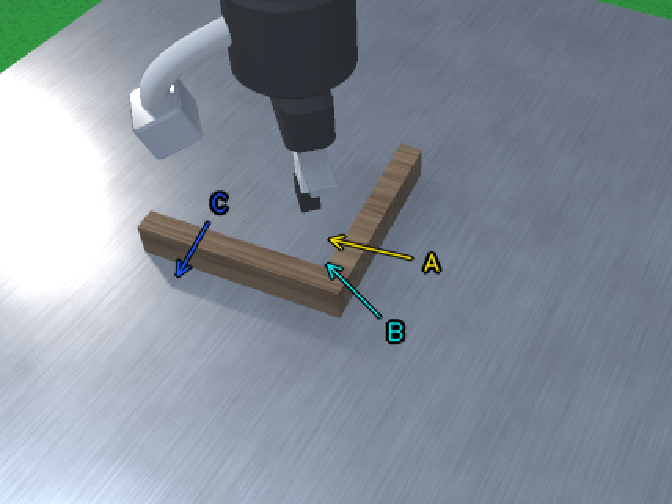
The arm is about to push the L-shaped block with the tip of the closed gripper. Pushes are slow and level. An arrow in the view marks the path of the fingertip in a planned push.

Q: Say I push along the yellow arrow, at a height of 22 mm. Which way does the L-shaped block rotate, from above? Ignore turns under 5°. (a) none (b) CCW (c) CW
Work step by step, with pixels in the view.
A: The push goes from (411, 258) to (330, 239).
In the view, it goes mostly left.
The center of mass is at (306, 241). Projected to the push's height, it's at (305, 232).
The push's line passes through the center of mass.
Pushing left, through the center of mass, slides it with almost no turn.
Answer: a
